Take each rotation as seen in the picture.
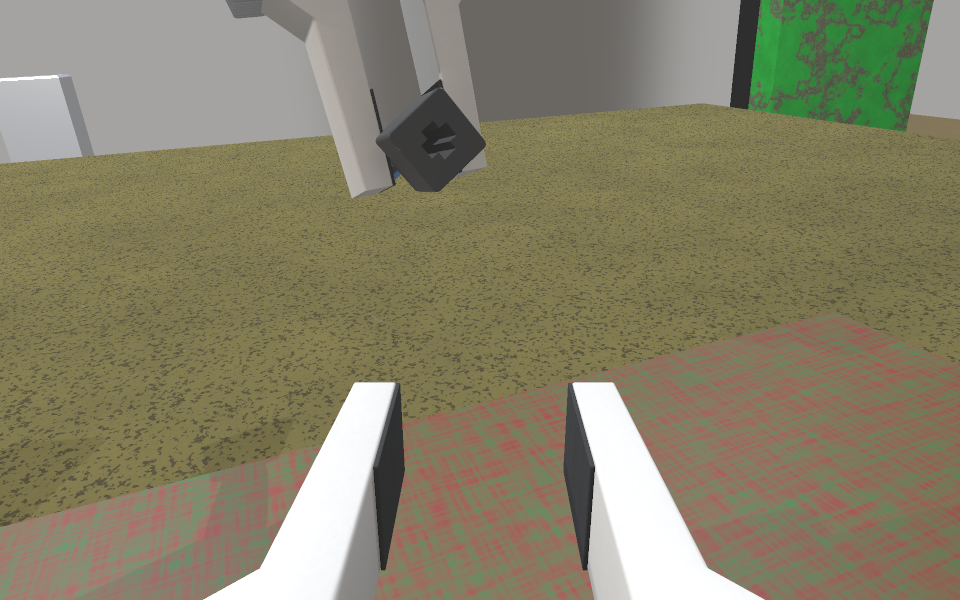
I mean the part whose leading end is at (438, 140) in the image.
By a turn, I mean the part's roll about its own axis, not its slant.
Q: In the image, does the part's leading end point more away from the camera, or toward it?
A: Toward
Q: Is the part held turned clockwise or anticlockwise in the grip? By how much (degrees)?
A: Anticlockwise, 31°
